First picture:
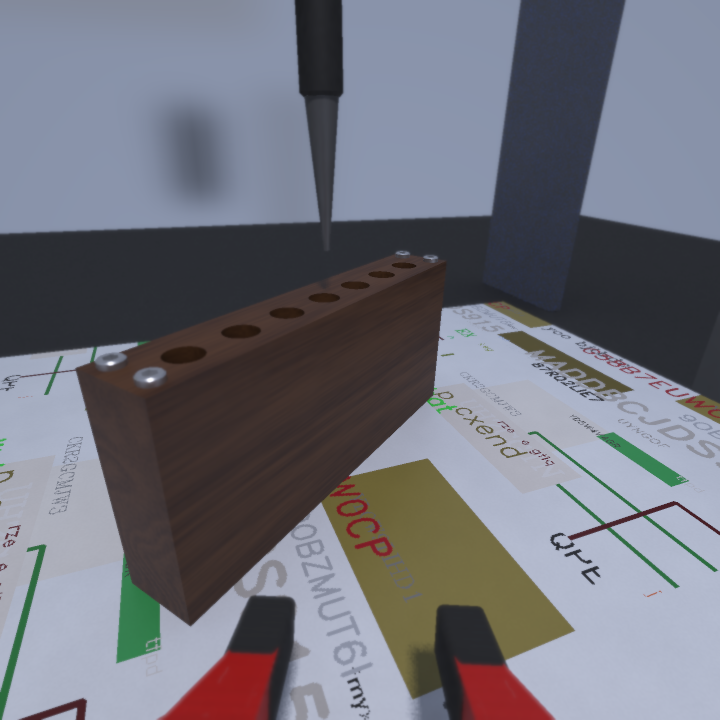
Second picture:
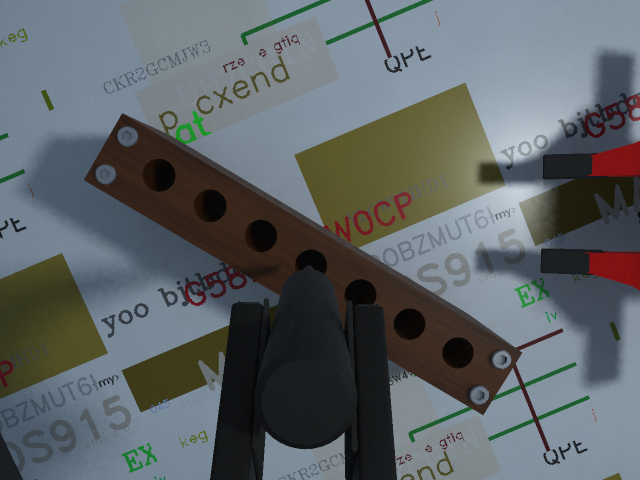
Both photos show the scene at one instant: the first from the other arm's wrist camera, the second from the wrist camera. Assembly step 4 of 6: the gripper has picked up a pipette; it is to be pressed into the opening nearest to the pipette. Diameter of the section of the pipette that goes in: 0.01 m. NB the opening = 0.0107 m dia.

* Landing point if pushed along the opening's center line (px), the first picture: (327, 297)
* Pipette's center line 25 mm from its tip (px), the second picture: (308, 282)
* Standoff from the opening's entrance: 15.7 mm
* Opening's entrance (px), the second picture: (311, 265)
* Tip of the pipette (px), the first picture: (326, 250)
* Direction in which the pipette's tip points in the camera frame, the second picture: [-0.02, -0.10, 1.00]
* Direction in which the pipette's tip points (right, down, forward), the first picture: [0.00, 0.91, 0.42]
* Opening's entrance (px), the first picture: (324, 297)
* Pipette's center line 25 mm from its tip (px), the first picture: (323, 166)
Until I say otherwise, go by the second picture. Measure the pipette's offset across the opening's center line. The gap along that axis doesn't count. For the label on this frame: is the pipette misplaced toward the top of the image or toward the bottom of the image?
Top
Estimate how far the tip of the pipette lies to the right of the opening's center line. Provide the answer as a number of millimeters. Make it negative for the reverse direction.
-0.8
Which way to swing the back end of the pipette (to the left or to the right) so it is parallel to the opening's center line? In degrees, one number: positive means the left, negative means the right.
-0.6
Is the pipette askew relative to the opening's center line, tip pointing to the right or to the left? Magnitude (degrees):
0.6° right
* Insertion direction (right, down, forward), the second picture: [-0.03, -0.07, 1.00]
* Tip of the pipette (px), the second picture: (308, 268)
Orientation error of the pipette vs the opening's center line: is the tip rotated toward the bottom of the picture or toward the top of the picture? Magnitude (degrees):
1.4° up
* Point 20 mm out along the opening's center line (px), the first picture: (323, 237)
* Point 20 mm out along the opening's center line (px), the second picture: (311, 273)
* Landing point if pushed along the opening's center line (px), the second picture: (308, 263)
